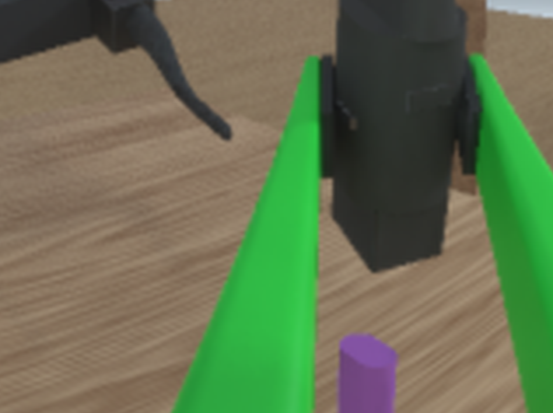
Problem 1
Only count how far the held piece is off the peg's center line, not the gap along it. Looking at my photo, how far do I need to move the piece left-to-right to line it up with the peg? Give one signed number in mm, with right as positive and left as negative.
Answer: -2.3 mm
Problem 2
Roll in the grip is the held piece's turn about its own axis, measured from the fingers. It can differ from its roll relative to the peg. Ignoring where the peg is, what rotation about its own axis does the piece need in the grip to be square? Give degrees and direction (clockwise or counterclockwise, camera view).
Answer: 23° clockwise
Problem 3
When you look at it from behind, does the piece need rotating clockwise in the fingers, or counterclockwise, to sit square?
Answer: clockwise
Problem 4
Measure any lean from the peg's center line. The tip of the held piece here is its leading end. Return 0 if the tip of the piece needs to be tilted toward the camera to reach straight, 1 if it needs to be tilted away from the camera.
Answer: 0
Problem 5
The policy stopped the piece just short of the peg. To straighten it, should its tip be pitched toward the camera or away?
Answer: Its tip should be pitched toward the camera.
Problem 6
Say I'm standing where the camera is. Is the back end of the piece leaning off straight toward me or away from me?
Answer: Toward
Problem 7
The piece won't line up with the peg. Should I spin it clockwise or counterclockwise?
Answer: Spin it 14° counterclockwise.
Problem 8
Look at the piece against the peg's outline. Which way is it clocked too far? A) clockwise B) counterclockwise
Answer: A
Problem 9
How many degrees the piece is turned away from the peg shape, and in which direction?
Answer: 14° clockwise
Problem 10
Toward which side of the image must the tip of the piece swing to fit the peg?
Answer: Right
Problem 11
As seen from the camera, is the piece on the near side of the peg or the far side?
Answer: far
